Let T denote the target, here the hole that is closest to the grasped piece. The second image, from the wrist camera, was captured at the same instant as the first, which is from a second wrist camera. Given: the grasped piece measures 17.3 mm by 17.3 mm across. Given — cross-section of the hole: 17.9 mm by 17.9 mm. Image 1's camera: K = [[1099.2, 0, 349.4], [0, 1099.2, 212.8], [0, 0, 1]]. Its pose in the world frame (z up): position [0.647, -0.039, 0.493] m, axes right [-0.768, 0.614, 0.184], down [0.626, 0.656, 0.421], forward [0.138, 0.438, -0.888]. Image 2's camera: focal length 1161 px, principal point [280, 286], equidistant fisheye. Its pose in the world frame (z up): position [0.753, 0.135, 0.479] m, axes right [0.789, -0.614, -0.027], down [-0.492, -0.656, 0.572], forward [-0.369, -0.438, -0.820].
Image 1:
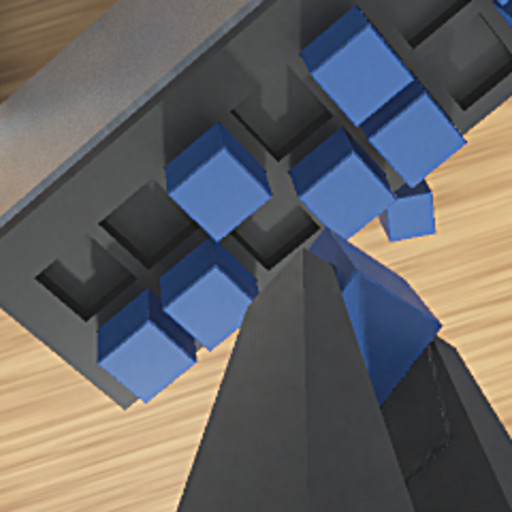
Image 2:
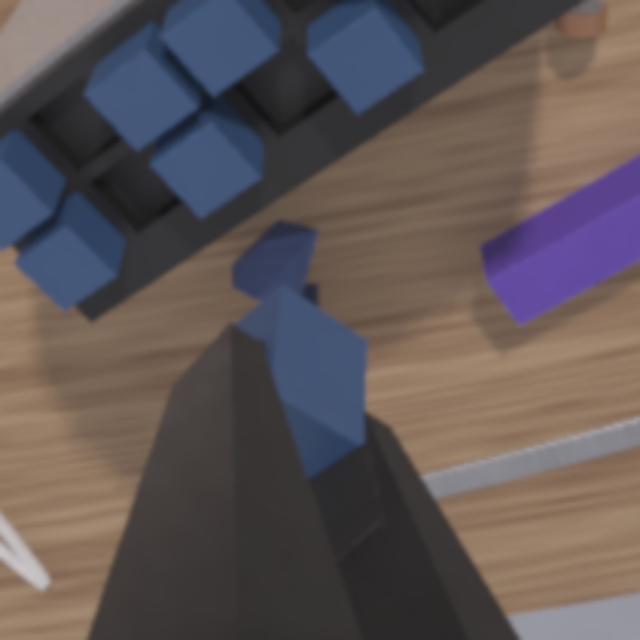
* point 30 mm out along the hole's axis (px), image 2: [281, 151]
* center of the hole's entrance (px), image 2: [285, 88]
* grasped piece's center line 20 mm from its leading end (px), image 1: [364, 340]
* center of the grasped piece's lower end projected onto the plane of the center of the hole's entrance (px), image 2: [297, 91]
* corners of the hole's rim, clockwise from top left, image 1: [229, 111], [286, 63], [333, 116], [278, 162]
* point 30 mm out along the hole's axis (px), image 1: [300, 160]
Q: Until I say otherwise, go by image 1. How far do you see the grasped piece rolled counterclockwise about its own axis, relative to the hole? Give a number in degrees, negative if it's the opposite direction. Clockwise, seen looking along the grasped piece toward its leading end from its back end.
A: 12
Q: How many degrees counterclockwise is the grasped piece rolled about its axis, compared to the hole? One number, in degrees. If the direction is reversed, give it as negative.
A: 12
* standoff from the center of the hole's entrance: 90 mm
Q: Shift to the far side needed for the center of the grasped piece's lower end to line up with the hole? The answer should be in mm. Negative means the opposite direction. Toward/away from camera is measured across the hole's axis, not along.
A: 2
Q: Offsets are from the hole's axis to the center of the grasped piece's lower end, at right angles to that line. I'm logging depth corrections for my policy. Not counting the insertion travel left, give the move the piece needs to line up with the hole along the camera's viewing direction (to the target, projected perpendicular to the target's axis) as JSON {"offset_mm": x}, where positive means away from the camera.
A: {"offset_mm": 2}
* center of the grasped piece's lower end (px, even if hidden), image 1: [335, 293]
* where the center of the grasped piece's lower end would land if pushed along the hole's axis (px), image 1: [270, 111]
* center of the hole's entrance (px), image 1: [282, 113]
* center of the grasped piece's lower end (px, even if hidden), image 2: [289, 339]
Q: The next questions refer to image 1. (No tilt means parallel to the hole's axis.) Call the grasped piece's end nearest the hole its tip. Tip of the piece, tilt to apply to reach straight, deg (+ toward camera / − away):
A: 7°
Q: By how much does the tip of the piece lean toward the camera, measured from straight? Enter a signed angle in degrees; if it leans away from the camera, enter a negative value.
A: -7°
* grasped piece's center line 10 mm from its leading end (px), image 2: [284, 386]
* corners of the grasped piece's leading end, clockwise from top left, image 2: [216, 340], [282, 285], [363, 338], [295, 389]
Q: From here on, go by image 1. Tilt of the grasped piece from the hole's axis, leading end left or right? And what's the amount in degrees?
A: left, 5 deg
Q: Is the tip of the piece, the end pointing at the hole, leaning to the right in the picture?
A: No
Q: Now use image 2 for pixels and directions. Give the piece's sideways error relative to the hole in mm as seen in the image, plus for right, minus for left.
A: +3 mm
